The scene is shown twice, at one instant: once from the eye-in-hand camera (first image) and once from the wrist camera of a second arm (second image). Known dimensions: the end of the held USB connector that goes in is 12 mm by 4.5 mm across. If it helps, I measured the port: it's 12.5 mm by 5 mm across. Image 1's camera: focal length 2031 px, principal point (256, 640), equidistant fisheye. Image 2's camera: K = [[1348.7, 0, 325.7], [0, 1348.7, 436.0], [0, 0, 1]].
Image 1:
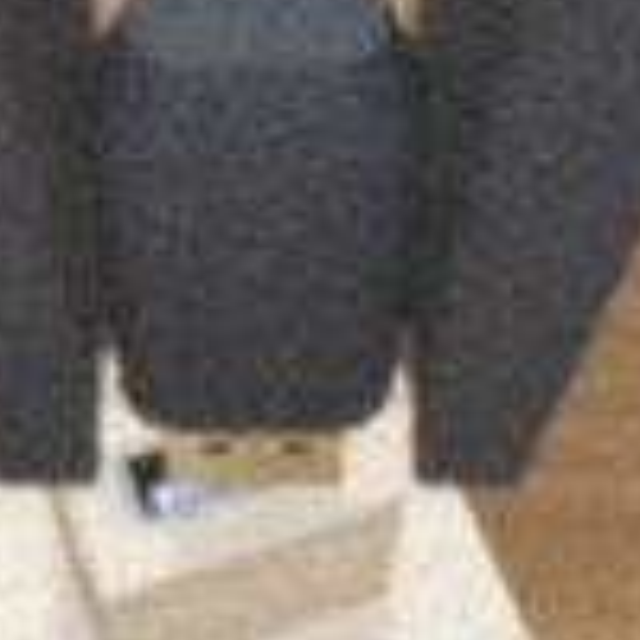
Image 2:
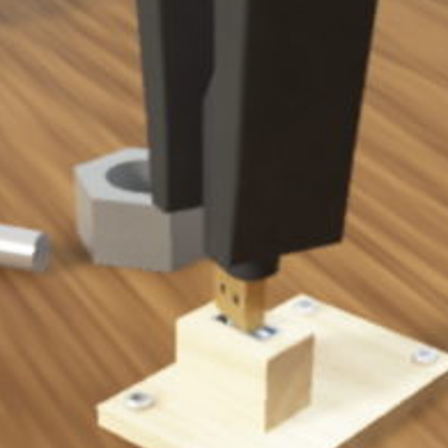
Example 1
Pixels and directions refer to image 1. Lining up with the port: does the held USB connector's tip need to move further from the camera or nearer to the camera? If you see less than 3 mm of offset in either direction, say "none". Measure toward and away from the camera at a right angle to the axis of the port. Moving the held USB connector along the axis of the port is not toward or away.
none
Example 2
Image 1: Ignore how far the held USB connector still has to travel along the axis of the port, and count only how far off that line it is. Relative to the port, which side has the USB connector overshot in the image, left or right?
Right
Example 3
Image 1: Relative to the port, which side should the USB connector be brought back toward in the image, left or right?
Left
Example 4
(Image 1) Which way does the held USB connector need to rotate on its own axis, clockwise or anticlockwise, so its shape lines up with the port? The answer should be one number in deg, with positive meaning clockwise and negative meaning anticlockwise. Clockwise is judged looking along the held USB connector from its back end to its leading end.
-21
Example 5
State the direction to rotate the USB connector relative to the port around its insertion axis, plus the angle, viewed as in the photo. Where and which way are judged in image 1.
counterclockwise, 21°
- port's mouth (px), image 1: (217, 460)
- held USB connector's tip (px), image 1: (255, 459)
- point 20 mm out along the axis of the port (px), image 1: (212, 303)
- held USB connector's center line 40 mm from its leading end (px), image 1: (255, 96)
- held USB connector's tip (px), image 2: (239, 318)
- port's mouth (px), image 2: (245, 325)
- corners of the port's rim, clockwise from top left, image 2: (212, 318), (229, 309), (279, 331), (262, 340)
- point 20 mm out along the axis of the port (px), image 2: (247, 228)
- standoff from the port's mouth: 0 mm
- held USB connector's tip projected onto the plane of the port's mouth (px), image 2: (239, 318)
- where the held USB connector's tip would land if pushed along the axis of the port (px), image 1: (255, 461)
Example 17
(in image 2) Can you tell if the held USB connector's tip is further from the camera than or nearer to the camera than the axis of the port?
further
